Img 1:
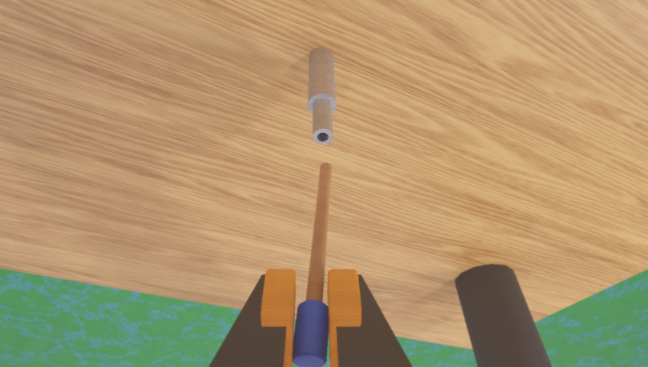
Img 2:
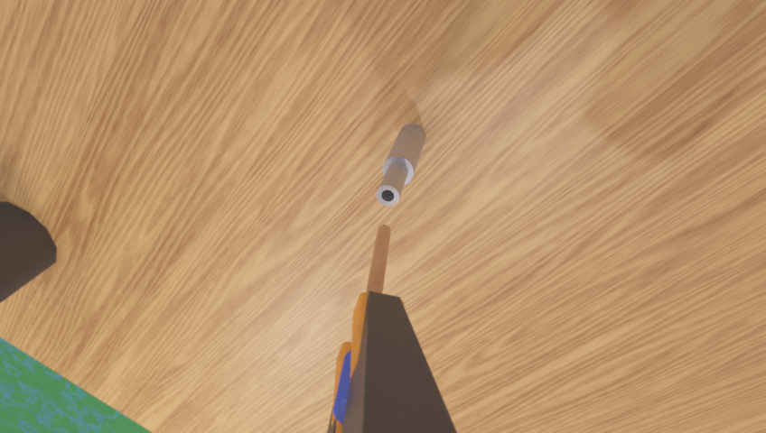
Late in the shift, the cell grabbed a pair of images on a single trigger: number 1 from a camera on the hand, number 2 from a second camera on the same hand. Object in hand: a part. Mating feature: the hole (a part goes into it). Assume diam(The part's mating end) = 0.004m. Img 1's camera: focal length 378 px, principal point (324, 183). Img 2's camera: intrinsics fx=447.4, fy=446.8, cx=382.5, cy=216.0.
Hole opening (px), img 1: (322, 137)
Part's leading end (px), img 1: (326, 166)
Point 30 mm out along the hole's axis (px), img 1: (324, 198)
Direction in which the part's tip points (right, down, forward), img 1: [0.06, -0.66, 0.74]
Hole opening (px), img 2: (387, 195)
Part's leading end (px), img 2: (384, 230)
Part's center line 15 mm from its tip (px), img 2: (379, 257)
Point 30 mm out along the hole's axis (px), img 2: (366, 246)
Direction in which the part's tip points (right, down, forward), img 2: [0.08, -0.47, 0.88]
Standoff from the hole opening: 19 mm
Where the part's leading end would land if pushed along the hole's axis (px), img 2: (395, 200)
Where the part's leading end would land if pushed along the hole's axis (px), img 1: (325, 131)
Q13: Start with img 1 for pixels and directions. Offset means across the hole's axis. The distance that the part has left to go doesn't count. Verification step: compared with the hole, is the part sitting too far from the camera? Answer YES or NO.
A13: NO
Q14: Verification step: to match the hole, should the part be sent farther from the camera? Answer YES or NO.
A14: YES
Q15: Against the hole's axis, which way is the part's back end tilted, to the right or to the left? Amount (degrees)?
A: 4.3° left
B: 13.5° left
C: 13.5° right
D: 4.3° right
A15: A
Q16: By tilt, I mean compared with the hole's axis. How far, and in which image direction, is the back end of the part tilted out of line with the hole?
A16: 4.3° to the left
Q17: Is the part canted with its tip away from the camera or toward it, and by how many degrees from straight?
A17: Tip away from the camera, 5.9°
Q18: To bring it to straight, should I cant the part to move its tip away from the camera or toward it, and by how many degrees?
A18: Tip toward the camera, 5.9°
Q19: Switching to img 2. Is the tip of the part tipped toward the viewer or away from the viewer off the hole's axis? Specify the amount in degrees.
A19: 4.8° away
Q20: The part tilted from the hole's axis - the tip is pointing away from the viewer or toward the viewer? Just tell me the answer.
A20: Away
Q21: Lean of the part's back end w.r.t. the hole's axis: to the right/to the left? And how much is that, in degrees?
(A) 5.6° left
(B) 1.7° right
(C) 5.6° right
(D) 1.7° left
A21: C
